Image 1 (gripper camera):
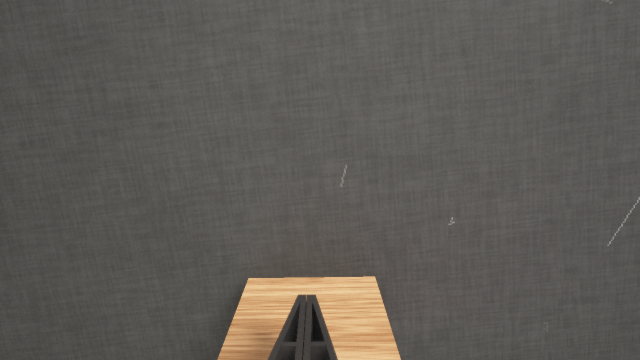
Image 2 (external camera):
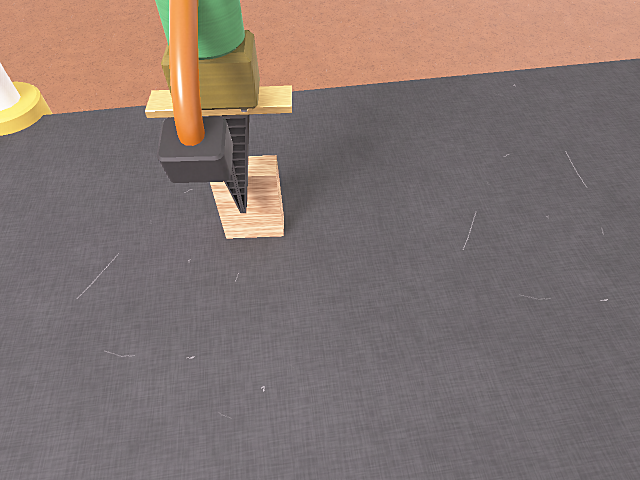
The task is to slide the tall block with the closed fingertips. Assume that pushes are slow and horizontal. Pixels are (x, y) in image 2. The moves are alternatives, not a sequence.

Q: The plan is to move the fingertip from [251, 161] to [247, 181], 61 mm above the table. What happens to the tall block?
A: It starts to tip over.

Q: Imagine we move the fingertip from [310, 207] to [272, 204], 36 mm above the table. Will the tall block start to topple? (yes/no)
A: no

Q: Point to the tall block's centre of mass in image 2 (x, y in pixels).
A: [249, 199]

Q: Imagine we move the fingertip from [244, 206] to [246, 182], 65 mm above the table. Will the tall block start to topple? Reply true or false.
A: true

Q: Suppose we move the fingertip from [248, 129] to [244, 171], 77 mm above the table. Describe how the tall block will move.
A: It starts to tip over.

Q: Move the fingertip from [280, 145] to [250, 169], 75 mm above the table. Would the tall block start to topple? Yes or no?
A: Yes
